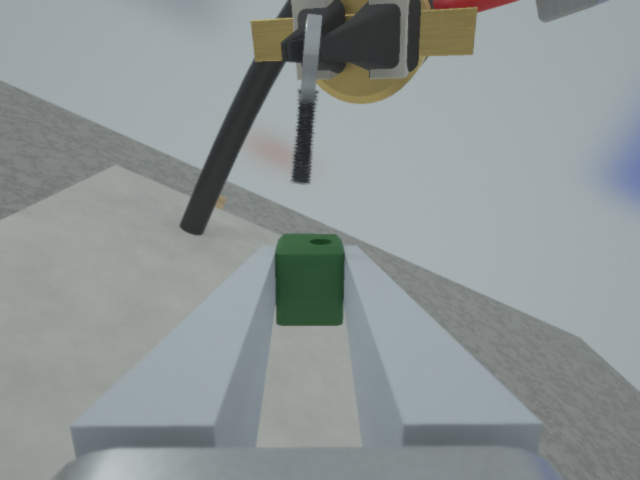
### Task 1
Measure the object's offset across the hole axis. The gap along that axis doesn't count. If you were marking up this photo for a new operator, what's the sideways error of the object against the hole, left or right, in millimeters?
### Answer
Left, 8 mm
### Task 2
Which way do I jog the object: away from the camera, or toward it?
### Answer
toward
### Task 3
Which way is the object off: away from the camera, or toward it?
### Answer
away
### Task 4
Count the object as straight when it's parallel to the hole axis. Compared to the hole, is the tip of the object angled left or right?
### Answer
Left.
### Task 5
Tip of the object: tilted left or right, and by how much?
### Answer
Left by 5°
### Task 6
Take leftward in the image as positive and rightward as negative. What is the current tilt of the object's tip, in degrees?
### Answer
5°
